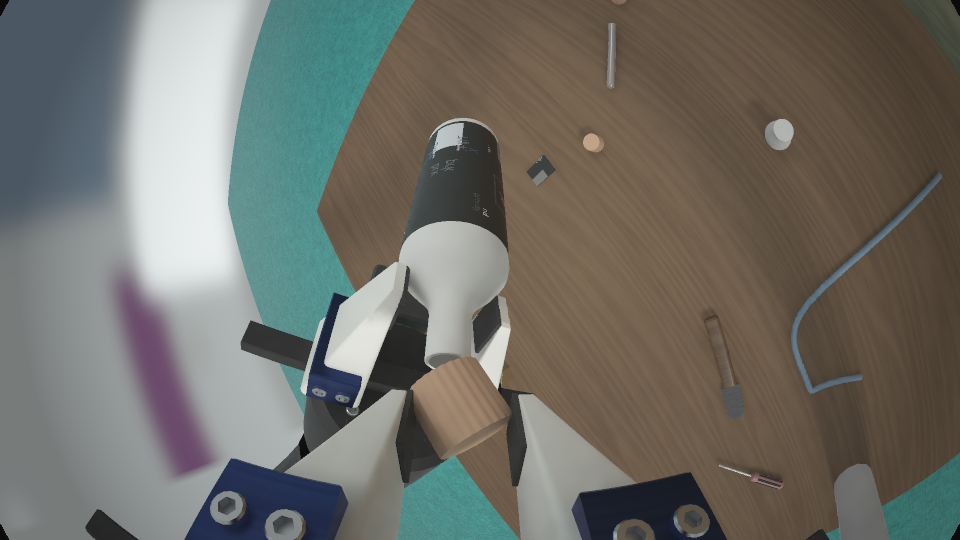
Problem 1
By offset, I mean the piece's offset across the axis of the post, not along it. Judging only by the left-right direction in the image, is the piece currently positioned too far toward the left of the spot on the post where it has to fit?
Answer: Yes

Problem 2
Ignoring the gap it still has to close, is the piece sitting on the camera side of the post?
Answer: Yes

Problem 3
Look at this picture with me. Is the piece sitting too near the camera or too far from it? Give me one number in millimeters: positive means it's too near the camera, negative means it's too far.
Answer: +7 mm

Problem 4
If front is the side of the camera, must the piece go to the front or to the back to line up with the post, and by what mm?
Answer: To the back, 7 mm.

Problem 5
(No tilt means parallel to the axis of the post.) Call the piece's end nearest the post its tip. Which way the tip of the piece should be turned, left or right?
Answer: It should be turned to the right.
